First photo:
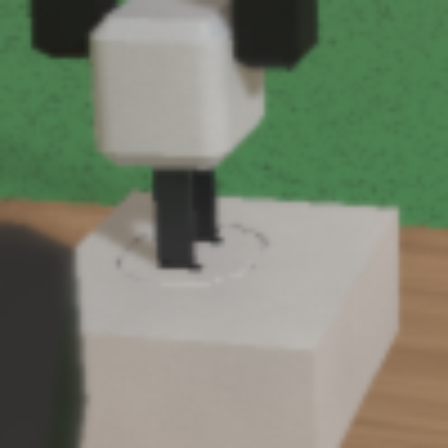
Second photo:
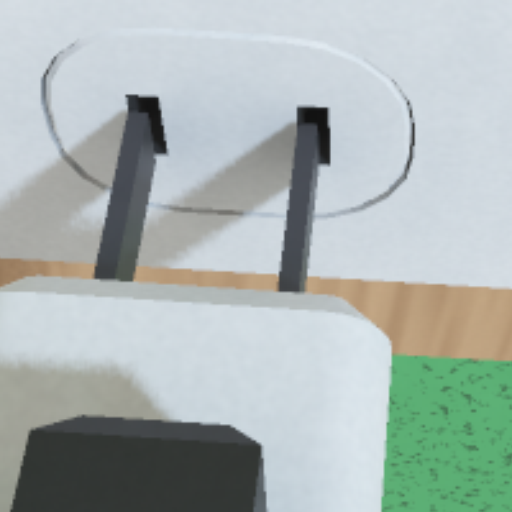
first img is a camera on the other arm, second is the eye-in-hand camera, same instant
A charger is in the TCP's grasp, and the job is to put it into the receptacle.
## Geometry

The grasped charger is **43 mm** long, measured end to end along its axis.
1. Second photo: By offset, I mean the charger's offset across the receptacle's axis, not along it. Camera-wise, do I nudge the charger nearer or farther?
nearer
